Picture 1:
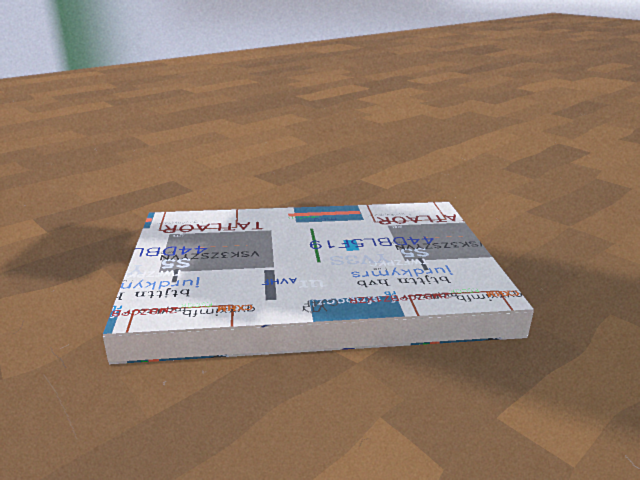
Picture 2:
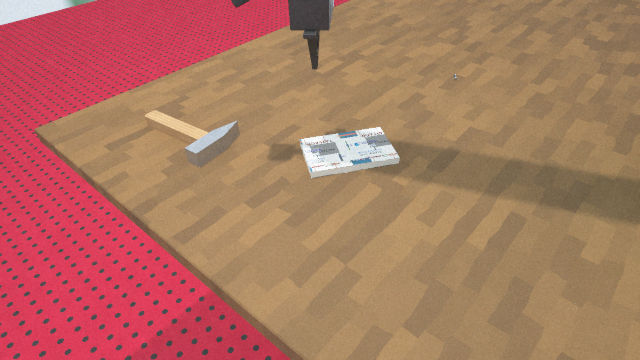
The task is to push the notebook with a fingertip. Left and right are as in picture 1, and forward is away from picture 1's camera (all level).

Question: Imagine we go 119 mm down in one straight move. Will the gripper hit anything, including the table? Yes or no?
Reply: No
